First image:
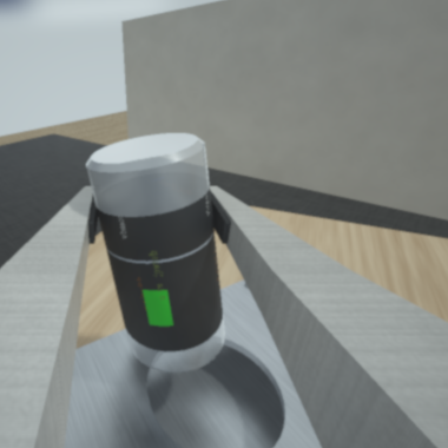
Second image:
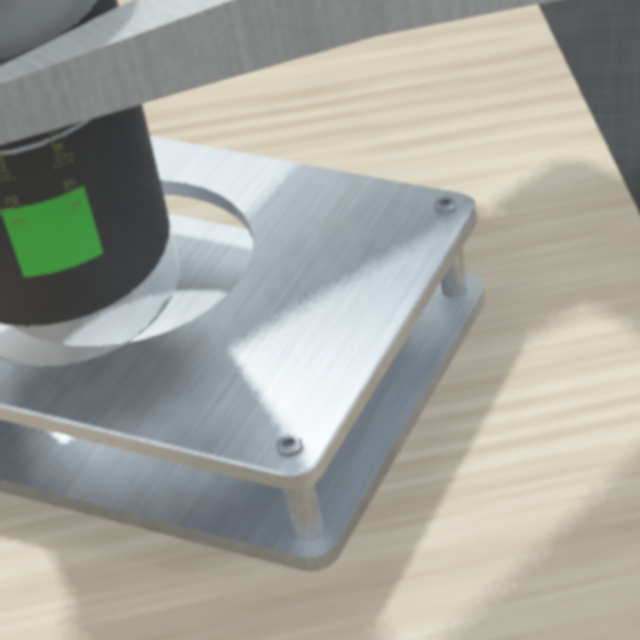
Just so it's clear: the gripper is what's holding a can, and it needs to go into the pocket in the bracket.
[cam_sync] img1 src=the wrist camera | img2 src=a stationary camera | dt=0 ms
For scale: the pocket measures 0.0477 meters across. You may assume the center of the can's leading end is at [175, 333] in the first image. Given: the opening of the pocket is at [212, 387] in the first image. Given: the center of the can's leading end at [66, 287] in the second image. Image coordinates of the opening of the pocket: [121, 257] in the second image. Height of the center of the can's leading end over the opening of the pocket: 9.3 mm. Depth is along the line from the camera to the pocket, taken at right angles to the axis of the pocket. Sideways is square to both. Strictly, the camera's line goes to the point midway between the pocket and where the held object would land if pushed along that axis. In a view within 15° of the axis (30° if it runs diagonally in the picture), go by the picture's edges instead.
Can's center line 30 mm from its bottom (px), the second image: [23, 154]
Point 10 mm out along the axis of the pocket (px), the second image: [109, 214]
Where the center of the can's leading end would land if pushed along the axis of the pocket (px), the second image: [80, 328]

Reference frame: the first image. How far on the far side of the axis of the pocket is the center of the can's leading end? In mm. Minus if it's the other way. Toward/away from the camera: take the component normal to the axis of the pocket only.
+13.1

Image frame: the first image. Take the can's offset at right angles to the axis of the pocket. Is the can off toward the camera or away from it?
away
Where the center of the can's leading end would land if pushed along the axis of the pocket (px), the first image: [175, 350]

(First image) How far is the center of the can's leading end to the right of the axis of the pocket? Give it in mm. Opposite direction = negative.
-14.3

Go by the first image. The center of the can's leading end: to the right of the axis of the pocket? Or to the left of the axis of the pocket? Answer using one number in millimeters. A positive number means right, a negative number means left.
-14.3
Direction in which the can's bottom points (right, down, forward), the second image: [-0.02, 0.64, 0.77]
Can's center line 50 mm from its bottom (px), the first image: [156, 223]

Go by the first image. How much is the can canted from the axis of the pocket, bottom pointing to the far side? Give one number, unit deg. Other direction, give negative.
-1

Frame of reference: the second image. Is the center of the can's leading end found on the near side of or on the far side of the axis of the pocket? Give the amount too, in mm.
Near side, 16.3 mm

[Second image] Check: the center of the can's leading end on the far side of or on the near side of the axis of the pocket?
Near side
